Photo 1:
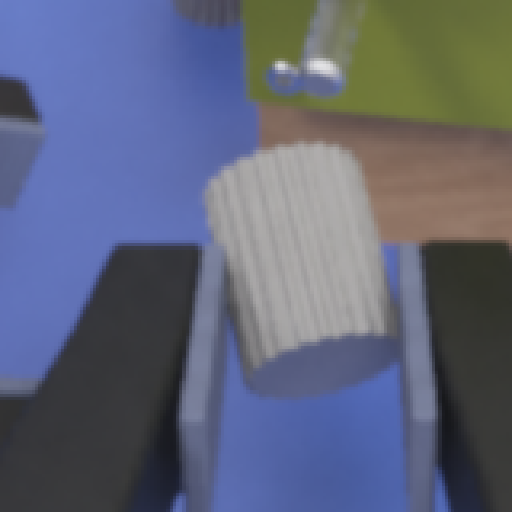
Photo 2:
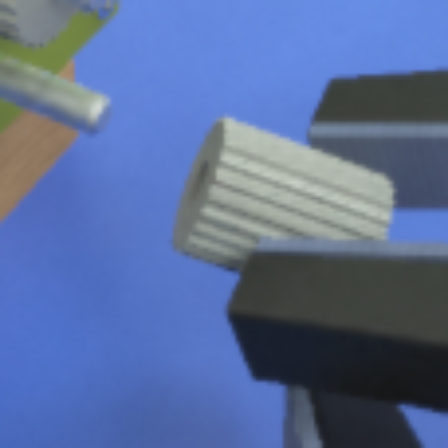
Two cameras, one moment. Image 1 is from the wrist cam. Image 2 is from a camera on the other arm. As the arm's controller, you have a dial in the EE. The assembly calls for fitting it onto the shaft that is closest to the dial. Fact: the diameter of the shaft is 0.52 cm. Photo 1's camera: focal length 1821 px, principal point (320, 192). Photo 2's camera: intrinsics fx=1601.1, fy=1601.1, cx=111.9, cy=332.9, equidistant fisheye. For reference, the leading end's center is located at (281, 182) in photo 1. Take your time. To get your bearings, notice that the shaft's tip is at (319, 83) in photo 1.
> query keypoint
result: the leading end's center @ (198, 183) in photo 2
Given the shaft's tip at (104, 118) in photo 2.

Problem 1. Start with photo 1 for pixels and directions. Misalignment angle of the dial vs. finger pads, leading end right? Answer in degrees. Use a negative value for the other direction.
-13

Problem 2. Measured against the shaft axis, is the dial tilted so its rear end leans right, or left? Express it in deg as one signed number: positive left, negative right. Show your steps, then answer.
Leading end at (281, 182)
20 mm back along its center line: (323, 354)
If it were straight, that would be at (242, 318)
The difference has a component of 88.9 px right
At about 9.99 px/mm, that's 88.9 / 9.99 = 8.9 mm
Its rear end leans asin(8.9 / 20) = 26° that way, so its leading end points left
Answer: -26

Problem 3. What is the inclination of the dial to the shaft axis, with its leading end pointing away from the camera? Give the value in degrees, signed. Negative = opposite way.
-17

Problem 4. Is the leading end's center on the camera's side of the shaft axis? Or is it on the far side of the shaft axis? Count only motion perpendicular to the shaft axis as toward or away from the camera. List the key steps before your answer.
Photo 1: leading end at (281, 182), shaft at (319, 83)
Photo 2: leading end at (198, 183), shaft at (104, 118)
Let g be the gap along the axis, d the offset away from photo 1's camera, and s the offset to the right in photo 1
s ≈ -1.0 mm
In photo 1 it looks 11.2 mm out along the axis: 0.65 g + 0.76 d = 11.2
In photo 2 it looks 13.1 mm out along the axis: 0.91 g + 0.24 d + 0.33 s = 13.1
Solving: g = 14.0 mm, d = 2.7 mm
Answer: far side

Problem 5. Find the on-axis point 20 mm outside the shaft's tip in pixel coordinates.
(285, 206)

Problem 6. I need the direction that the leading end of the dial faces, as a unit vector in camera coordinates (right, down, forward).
[-0.22, -0.88, 0.43]

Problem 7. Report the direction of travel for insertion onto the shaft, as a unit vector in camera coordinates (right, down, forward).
[0.18, -0.67, 0.72]

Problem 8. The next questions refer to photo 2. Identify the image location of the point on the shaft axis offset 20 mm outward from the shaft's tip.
(250, 179)

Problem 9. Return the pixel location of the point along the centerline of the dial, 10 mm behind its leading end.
(276, 211)

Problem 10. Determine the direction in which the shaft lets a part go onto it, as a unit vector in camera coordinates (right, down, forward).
[-0.85, -0.40, 0.35]

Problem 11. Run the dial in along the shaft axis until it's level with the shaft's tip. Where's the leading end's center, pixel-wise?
(97, 141)

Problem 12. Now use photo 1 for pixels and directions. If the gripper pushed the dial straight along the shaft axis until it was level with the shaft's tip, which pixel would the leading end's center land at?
(305, 99)

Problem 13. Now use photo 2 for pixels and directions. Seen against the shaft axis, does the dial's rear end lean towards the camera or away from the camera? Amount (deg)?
31° away

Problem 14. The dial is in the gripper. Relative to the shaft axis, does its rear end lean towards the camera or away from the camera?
away

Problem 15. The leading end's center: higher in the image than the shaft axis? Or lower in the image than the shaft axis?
lower

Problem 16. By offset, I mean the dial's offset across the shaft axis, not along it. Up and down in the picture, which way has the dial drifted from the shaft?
Down
